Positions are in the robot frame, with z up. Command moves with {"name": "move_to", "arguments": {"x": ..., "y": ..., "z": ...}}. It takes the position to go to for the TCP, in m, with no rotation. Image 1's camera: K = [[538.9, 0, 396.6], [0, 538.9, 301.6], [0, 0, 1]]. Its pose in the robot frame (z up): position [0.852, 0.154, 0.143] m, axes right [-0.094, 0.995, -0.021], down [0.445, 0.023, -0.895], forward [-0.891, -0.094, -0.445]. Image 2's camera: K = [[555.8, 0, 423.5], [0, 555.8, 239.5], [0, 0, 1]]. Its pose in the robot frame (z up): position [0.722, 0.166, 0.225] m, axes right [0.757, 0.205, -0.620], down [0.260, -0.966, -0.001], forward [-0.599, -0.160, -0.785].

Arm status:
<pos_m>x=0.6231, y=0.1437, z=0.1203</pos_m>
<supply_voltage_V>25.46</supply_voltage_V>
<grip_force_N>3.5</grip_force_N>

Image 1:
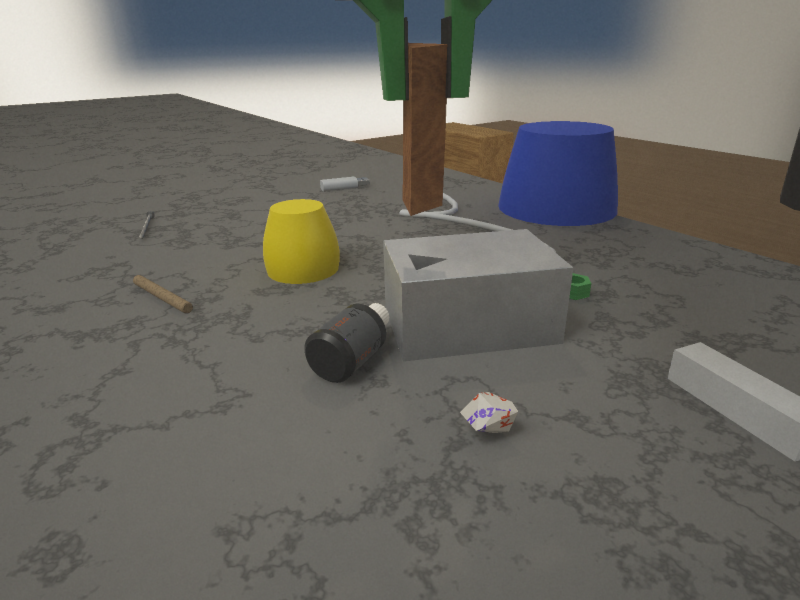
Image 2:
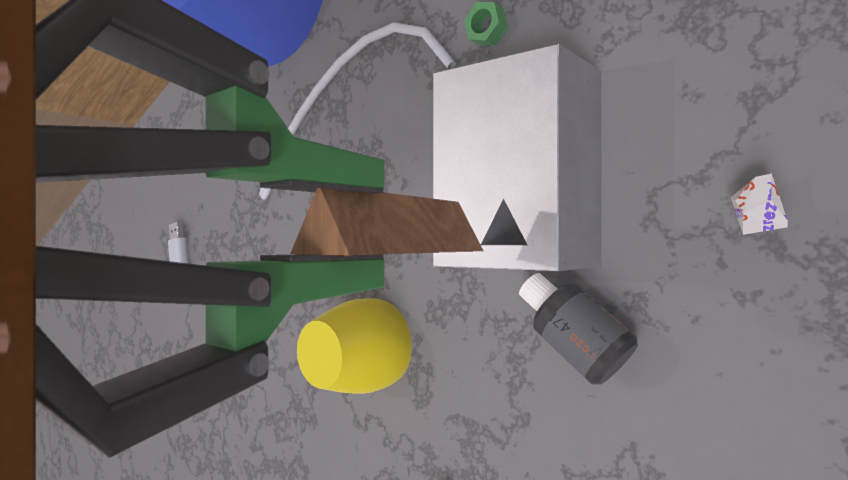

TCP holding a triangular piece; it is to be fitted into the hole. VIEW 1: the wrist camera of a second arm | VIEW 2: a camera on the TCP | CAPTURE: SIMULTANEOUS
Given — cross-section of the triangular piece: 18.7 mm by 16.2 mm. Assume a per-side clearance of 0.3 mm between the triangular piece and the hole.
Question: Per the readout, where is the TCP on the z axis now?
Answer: 0.1203 m
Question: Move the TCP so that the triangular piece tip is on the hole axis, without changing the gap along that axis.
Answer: {"name": "move_to", "arguments": {"x": 0.6250, "y": 0.1463, "z": 0.1203}}
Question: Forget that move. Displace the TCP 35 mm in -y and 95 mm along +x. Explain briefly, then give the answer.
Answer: Now at x=0.6231, y=0.1437, z=0.1203
Move by x=0.0950, y=-0.0350, z=0.0000
x: 0.6231 + 0.0950 = 0.7181
y: 0.1437 - 0.0350 = 0.1087
z: 0.1203 + 0.0000 = 0.1203
Answer: {"name": "move_to", "arguments": {"x": 0.7181, "y": 0.1087, "z": 0.1203}}
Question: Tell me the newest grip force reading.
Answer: 3.5 N
